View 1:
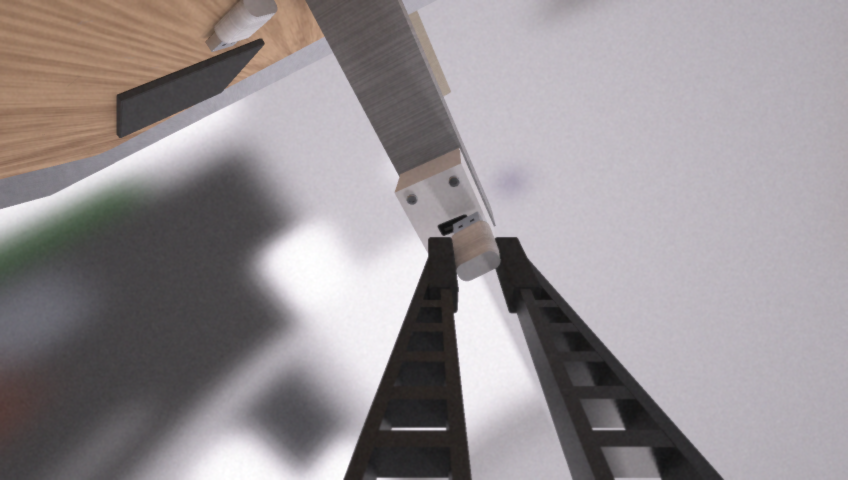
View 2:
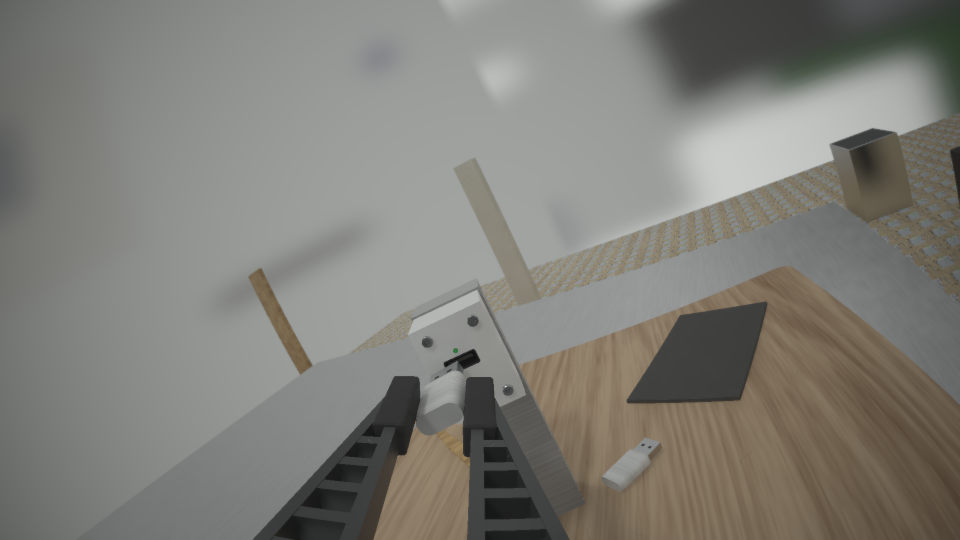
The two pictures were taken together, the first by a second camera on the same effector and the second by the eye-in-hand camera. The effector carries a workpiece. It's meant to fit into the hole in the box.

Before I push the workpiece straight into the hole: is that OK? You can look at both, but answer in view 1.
Not yet. Swing the workpiece's tail end 2.9 deg left, pivoting on its tip. Twist it 6.0 deg clockwise, as seen from its tail end. Shift the workpiece 6 mm left and 2 mm to the far side. Then guide it straight in.

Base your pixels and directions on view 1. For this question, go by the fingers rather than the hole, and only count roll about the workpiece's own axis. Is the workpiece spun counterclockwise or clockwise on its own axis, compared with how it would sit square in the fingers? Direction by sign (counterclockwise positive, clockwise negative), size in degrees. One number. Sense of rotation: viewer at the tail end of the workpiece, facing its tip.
31.5
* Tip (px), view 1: (467,221)
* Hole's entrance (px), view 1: (454,225)
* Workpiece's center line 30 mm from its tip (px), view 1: (476,258)
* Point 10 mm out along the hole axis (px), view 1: (454,236)
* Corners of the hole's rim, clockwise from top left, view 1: (438,225), (465,215), (469,224), (443,235)
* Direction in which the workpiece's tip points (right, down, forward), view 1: [0.00, -0.45, 0.89]
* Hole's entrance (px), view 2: (461,362)
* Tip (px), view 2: (447,372)
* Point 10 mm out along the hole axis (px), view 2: (461,371)
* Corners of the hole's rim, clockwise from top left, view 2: (444,363), (473,349), (479,360), (450,374)
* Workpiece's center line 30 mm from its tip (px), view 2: (440,410)
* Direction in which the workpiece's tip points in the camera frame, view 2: [0.00, -0.18, 0.98]
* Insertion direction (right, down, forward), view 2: [-0.05, -0.14, 0.99]
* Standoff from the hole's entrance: 3 mm
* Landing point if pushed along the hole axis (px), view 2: (447,369)
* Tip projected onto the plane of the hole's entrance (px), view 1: (467,218)

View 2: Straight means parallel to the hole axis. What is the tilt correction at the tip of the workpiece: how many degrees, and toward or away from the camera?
2.1° away from the camera

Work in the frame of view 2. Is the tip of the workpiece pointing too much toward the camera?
Yes
